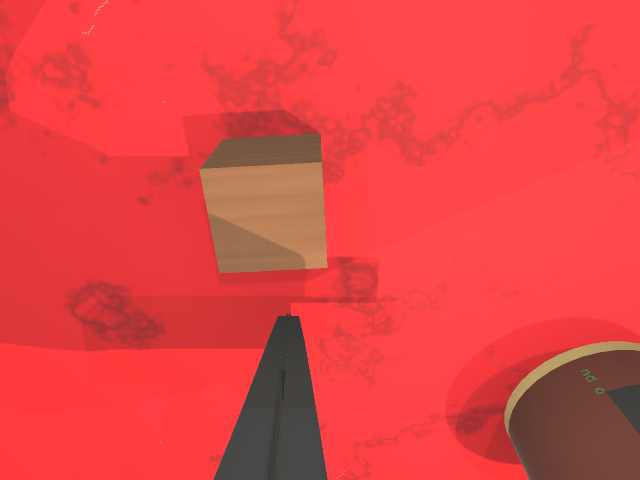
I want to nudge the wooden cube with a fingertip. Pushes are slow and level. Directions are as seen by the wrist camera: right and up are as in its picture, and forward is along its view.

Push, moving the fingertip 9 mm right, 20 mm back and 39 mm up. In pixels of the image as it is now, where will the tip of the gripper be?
(313, 220)

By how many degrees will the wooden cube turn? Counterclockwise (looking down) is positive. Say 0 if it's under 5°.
19

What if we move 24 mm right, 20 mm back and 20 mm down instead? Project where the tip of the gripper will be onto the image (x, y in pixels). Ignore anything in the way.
(361, 405)

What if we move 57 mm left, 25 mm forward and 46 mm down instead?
(158, 425)

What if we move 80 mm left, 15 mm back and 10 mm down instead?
(43, 369)

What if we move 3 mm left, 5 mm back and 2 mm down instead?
(279, 339)
